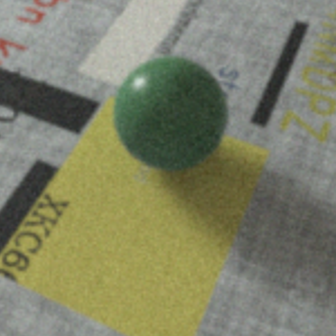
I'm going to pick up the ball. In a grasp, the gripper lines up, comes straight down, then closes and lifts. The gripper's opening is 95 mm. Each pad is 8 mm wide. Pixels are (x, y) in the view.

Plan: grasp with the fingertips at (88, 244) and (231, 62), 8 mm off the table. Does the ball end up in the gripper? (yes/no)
yes
